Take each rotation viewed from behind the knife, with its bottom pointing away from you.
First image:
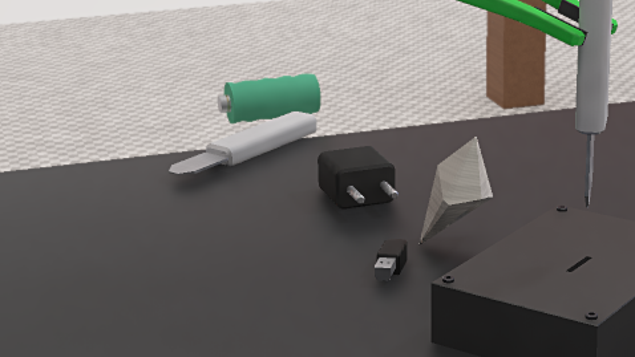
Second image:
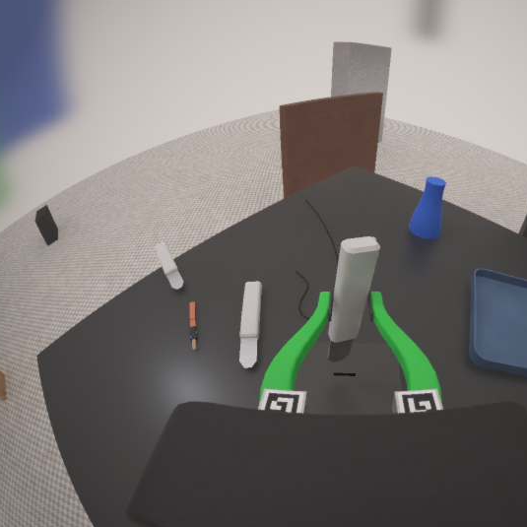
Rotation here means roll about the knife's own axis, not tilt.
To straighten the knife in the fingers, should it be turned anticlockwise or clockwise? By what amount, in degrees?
clockwise, 23°
